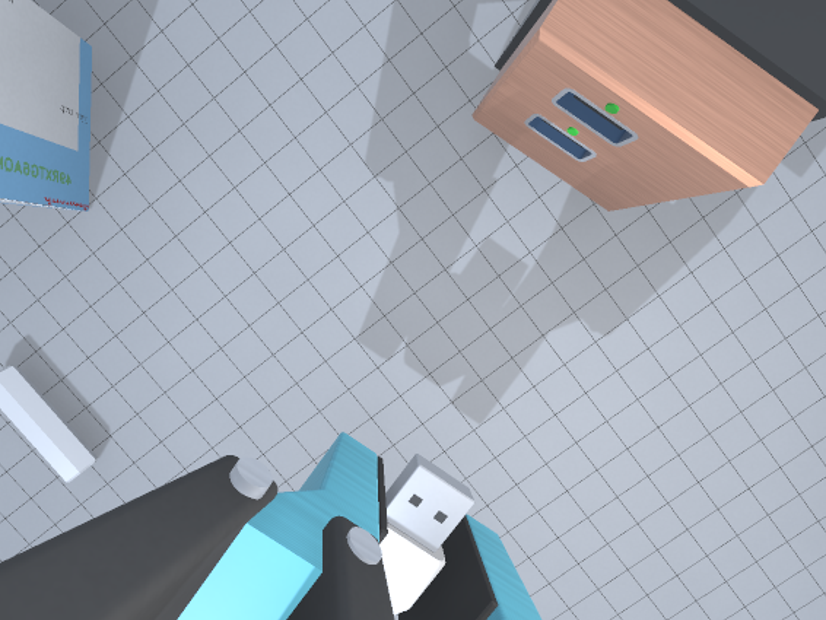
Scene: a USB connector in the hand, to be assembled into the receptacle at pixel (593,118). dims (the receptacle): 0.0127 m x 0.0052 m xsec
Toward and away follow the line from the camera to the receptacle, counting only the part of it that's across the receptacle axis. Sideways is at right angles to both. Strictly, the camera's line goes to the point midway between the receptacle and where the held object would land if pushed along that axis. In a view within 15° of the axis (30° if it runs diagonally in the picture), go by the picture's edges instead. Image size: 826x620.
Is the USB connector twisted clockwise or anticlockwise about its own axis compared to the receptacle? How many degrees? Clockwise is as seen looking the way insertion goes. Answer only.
0°
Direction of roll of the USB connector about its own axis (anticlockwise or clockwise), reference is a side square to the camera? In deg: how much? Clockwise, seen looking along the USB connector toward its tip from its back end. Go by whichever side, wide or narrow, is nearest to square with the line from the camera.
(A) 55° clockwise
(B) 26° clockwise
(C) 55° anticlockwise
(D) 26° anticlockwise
B
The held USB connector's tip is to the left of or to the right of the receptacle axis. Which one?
right
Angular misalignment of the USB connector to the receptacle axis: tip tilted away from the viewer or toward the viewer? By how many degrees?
0°
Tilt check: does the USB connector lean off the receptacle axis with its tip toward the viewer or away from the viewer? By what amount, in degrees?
0°
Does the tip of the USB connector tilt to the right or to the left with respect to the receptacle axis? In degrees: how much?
2° right
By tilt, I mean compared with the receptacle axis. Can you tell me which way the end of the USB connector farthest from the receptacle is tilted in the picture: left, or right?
Left
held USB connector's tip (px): [445, 476]
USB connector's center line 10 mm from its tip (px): [412, 519]
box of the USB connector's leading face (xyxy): [416, 451, 476, 502]
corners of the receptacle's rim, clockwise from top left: [554, 102], [569, 90], [634, 135], [615, 144]
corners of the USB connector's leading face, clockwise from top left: [416, 451], [469, 487], [476, 502], [419, 464]
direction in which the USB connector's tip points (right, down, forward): [0.57, -0.81, -0.12]
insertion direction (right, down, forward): [0.54, -0.83, -0.10]
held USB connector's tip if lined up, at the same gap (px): [380, 432]
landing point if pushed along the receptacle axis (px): [668, 162]
